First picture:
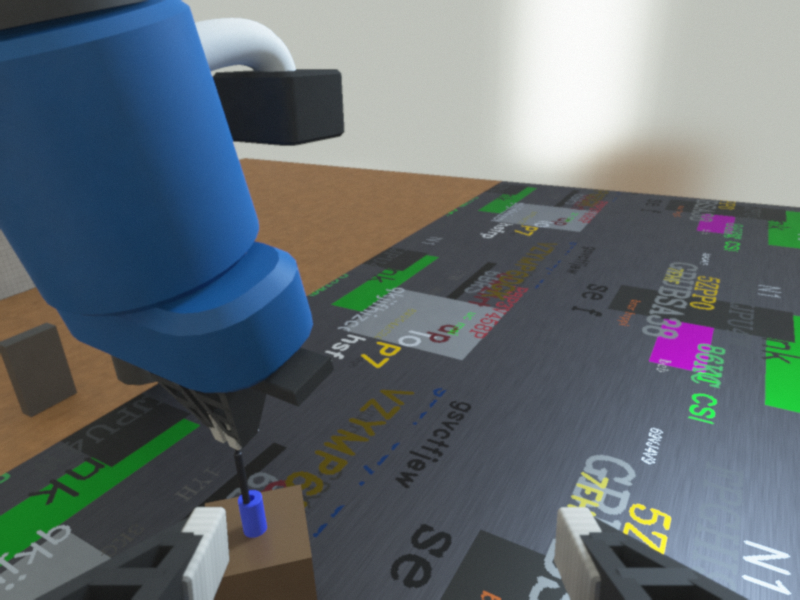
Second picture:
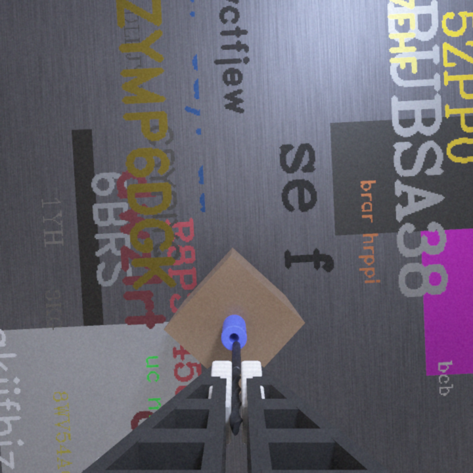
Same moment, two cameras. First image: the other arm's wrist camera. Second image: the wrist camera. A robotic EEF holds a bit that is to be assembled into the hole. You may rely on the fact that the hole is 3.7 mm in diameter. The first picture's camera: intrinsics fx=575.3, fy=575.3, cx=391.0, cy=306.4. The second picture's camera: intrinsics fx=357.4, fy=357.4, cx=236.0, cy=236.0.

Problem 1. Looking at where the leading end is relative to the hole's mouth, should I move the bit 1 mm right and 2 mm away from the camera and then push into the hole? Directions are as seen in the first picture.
Yes. It's already straight, so go ahead.
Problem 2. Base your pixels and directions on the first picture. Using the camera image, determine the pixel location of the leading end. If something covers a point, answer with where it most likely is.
(246, 502)
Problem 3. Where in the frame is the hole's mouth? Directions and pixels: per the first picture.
(249, 498)
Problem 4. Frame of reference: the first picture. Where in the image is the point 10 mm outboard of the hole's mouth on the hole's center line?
(246, 479)
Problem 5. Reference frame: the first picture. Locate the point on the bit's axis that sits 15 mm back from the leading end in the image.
(241, 473)
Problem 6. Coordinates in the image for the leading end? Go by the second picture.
(236, 344)
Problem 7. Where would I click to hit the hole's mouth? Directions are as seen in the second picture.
(234, 338)
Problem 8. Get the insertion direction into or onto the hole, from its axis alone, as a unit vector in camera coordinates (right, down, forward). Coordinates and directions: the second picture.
[0.00, -0.02, 1.00]
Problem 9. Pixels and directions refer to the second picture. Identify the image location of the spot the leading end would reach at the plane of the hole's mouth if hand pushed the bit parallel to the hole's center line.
(236, 344)
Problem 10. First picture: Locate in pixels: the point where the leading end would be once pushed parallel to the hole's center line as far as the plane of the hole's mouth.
(246, 502)
